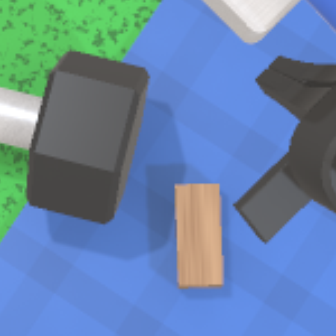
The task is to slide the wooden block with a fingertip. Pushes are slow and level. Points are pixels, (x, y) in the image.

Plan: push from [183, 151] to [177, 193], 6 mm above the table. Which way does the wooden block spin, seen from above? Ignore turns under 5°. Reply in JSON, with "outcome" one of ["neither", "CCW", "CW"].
{"outcome": "CCW"}

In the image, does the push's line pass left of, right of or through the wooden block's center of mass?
Left of it

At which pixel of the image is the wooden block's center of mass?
[198, 236]

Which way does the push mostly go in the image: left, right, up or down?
down
